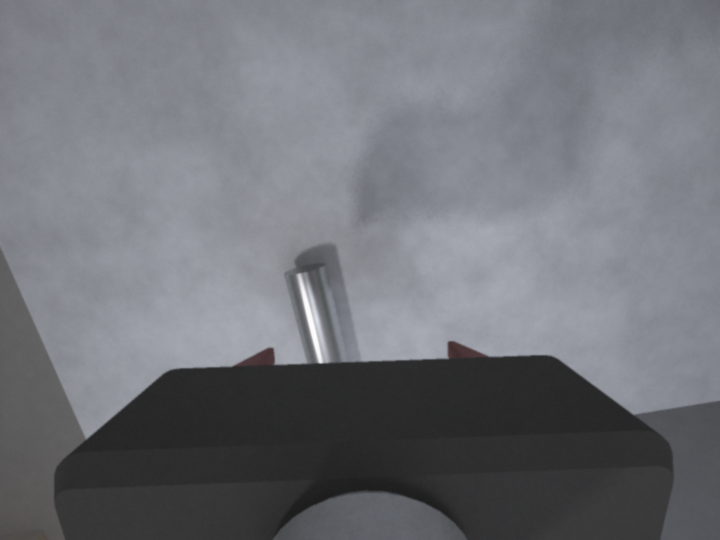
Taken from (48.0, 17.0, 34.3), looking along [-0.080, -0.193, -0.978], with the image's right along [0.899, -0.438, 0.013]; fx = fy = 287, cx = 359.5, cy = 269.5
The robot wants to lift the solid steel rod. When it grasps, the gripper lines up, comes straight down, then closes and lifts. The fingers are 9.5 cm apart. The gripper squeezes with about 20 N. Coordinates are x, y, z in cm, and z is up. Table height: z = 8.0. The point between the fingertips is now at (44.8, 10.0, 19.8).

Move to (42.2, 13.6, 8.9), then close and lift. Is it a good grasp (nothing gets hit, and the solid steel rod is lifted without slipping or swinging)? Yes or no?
No

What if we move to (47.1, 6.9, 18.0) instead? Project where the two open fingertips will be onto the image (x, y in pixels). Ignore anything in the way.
(338, 366) and (490, 360)

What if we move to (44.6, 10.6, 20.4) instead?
(261, 352) and (442, 345)
